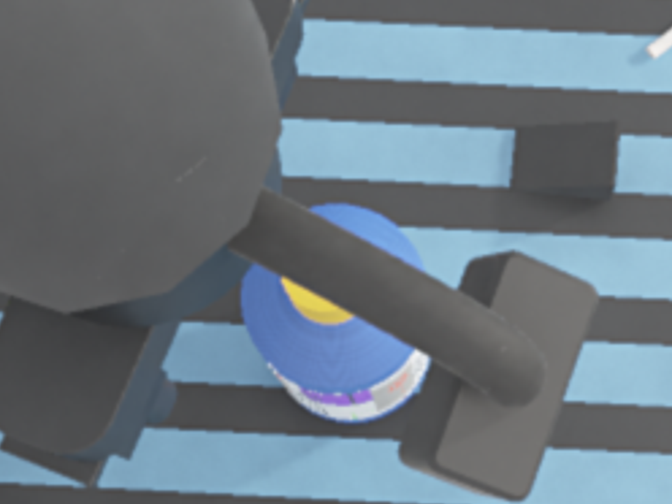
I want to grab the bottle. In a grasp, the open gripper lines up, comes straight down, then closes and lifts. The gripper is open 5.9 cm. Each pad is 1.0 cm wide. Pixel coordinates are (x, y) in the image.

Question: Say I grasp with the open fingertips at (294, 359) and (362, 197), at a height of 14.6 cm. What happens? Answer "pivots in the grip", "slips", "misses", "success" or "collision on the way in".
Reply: success
